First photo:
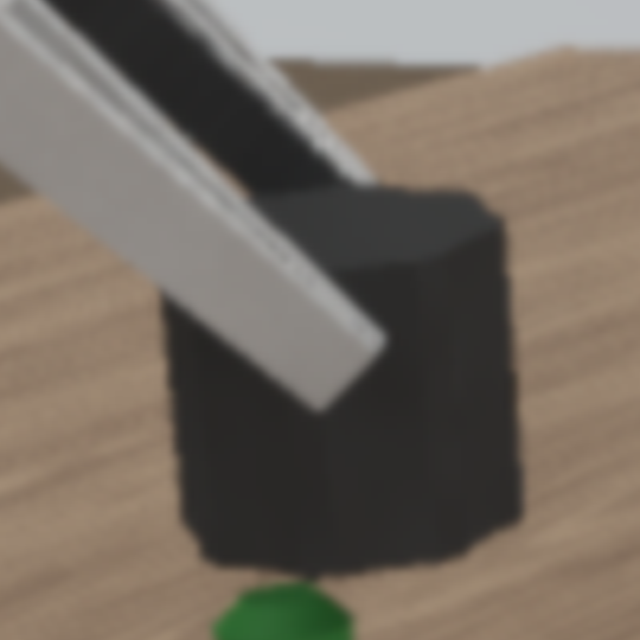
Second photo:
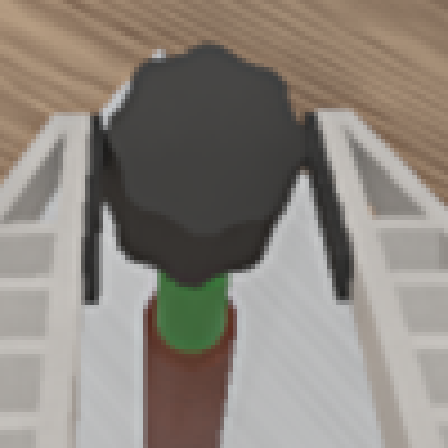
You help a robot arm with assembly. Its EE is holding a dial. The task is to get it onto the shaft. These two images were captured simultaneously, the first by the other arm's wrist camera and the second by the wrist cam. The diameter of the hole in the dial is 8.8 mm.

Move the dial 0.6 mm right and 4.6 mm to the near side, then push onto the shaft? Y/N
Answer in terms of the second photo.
No. Tilt the dial's tail end 3.5° left, pivoting on its lower end. Then make that move, and guide it straight on.
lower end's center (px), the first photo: (353, 524)
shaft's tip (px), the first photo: (280, 594)
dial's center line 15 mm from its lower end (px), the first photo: (332, 277)
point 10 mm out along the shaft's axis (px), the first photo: (267, 429)
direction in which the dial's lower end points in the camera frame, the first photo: [0.09, 0.94, 0.34]
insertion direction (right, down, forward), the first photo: [0.08, 0.96, 0.28]
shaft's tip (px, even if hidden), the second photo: (195, 248)
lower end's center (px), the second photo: (192, 195)
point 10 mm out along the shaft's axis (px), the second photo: (197, 219)
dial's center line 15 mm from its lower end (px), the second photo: (204, 146)
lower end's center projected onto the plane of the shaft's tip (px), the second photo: (192, 207)
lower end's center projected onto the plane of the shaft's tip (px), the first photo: (358, 590)
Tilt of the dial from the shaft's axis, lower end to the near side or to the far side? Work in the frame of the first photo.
far side
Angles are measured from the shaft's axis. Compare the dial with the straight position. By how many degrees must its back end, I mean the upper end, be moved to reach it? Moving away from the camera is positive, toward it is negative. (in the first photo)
+3.5°
